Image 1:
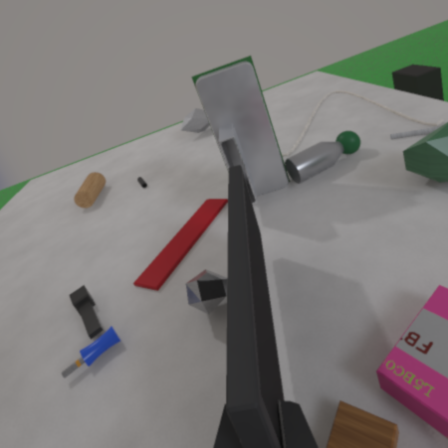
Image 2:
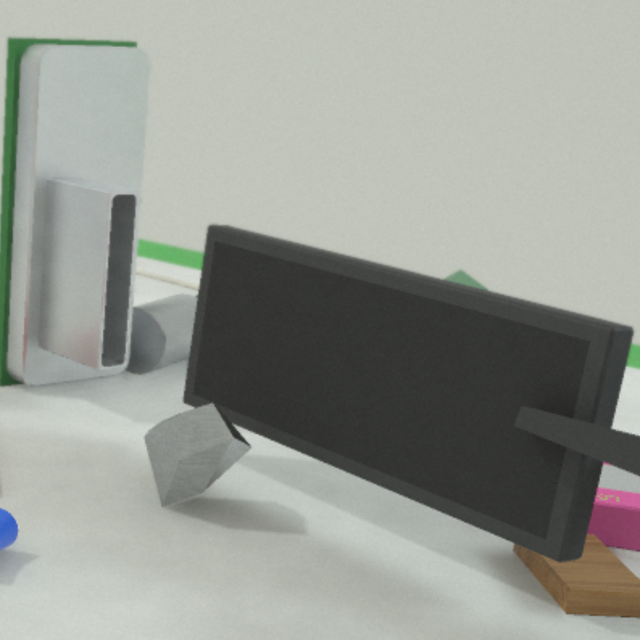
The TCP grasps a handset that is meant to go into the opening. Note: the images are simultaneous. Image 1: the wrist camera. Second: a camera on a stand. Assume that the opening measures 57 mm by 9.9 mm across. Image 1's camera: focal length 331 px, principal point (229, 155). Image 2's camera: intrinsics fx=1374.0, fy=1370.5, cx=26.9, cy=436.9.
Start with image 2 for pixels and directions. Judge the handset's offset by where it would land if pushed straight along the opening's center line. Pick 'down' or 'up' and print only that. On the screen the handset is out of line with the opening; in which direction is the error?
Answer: down

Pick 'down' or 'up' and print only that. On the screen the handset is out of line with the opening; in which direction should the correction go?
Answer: up

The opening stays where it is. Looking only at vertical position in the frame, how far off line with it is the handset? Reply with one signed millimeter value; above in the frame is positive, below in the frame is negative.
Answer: -2.0 mm

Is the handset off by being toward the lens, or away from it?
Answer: Away from the lens, 2.1 mm.

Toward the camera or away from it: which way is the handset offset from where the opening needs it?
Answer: Away

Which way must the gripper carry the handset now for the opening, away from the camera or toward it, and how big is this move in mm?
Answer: Toward the camera, 2.1 mm.

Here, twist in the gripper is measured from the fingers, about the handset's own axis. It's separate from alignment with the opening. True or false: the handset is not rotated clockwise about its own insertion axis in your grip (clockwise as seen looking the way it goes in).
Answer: True

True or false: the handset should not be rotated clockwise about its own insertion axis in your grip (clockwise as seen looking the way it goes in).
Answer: False

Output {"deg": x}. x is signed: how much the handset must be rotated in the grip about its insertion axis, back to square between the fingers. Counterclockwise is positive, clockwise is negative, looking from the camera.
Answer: {"deg": -15.4}

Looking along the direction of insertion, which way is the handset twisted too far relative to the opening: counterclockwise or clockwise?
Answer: clockwise

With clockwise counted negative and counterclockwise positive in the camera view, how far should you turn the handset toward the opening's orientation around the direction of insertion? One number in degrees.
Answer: +3.8°
